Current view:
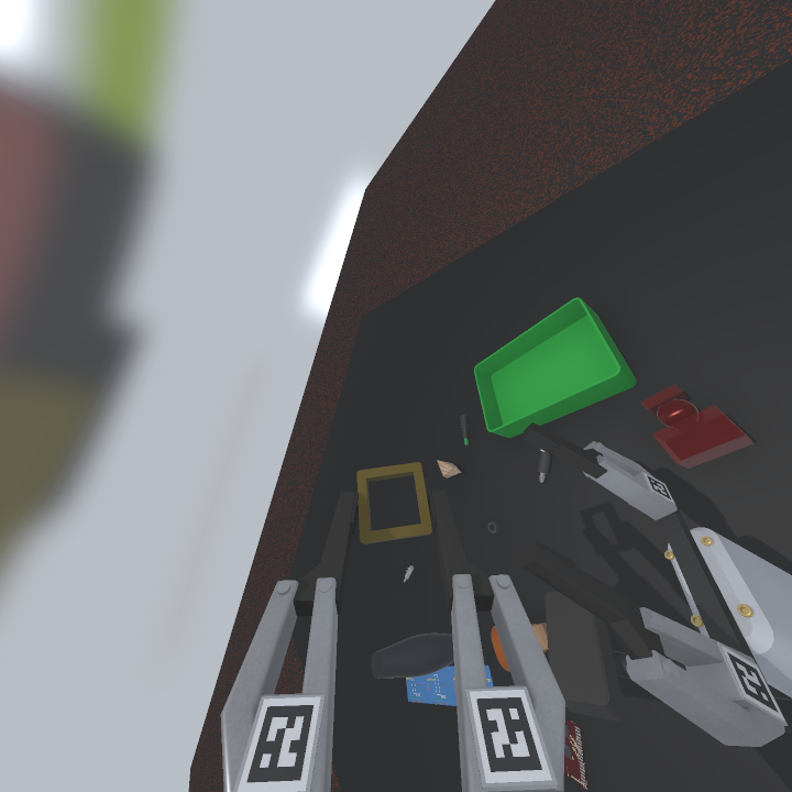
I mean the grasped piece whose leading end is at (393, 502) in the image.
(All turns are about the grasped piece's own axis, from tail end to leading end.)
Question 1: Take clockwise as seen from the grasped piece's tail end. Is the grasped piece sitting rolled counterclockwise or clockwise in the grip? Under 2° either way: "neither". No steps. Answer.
counterclockwise
